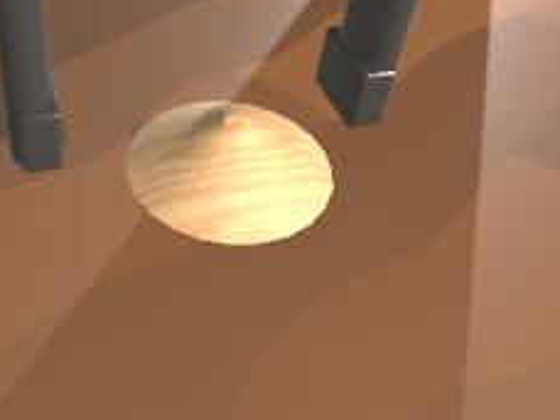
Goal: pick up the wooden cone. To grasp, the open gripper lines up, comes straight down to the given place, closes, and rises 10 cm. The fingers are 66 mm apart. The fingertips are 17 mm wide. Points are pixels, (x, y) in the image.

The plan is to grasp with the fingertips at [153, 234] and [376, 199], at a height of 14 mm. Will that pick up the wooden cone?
No.
